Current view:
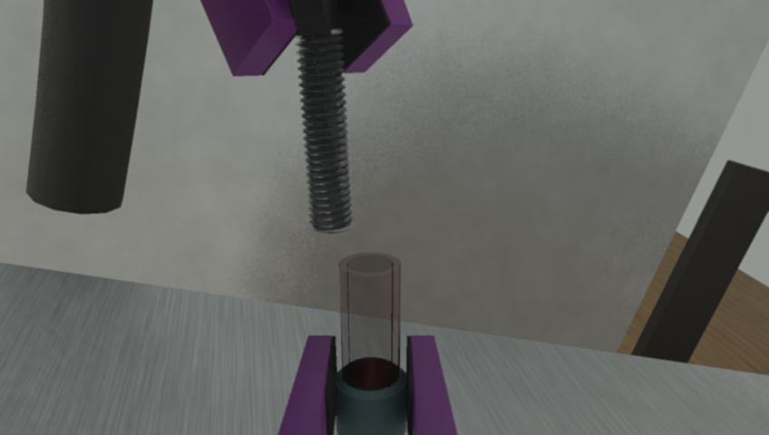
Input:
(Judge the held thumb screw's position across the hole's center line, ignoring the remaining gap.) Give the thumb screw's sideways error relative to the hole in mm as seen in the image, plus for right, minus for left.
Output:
-7.0 mm

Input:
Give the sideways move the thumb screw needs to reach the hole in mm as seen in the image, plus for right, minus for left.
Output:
+7.0 mm

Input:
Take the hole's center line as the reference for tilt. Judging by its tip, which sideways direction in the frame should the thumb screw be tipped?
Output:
Left

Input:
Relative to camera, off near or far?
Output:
Near

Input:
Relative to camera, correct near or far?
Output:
Far

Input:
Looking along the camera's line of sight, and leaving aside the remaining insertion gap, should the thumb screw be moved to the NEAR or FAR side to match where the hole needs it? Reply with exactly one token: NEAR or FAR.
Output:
FAR

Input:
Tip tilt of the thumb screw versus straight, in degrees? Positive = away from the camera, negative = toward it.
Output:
+2°

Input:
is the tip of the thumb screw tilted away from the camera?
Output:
yes
